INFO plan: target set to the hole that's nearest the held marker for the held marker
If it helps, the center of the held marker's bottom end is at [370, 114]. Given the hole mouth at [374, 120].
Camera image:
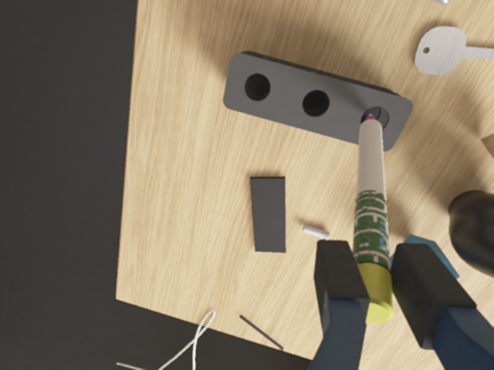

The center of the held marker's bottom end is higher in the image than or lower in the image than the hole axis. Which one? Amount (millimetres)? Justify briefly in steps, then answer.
Leading end at [370, 114], hole at [374, 120]
Gap along the axis ≈ 0.3 mm
Pushed straight in, it lands at [370, 114]
Its miss has a component of 5.2 px up in the image
Scale that way ≈ 1.66 px/mm
Offset = 5.2 / 1.66 = 3.1 mm
Answer: 3.1 mm higher
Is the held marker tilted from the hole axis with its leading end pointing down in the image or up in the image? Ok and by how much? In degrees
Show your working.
Leading end at [370, 114]
50 mm back along its center line: [370, 156]
If it were straight, that would be at [396, 140]
The difference has a component of 18.7 px down in the image
At about 2.07 px/mm, that's 18.7 / 2.07 = 9.0 mm
Its back end leans asin(9.0 / 50) = 10° that way, so its leading end points up in the image
Answer: 10° up
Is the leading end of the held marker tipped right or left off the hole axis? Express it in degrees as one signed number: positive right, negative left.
11
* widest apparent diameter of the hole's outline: 30 px
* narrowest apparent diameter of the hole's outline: 25 px
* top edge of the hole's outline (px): [377, 106]
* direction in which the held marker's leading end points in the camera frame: [0.32, -0.58, 0.75]
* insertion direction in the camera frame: [0.14, -0.45, 0.88]
